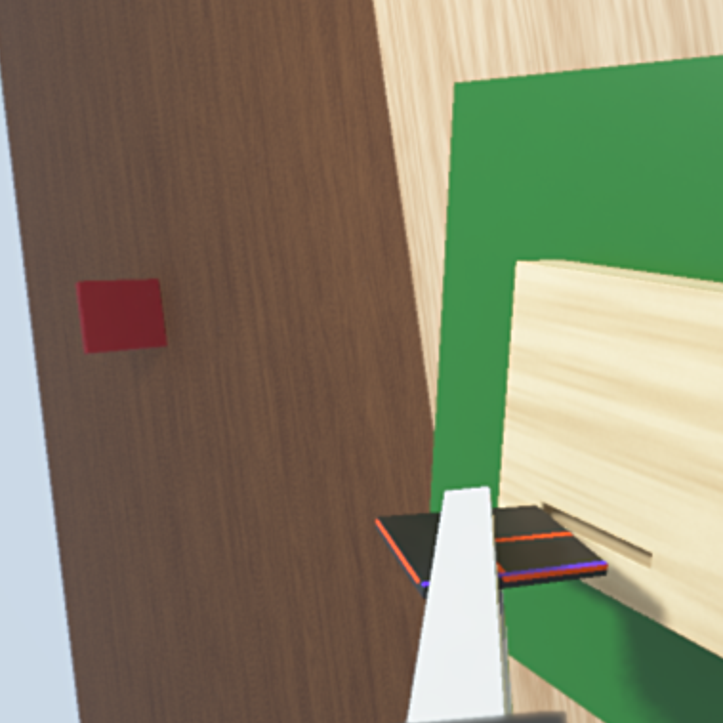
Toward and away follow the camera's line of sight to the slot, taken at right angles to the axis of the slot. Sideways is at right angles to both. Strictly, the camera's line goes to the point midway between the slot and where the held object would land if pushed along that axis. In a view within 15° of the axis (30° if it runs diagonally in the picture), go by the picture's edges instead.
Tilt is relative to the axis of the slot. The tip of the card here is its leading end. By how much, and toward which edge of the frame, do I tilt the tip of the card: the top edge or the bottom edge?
14° toward the top edge
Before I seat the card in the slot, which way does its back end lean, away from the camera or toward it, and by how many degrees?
Away from the camera, by 13 degrees.
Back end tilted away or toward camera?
away
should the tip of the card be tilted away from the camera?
yes
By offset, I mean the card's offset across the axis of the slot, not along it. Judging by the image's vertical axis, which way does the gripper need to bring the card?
Down
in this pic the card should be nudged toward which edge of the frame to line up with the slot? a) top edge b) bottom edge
b
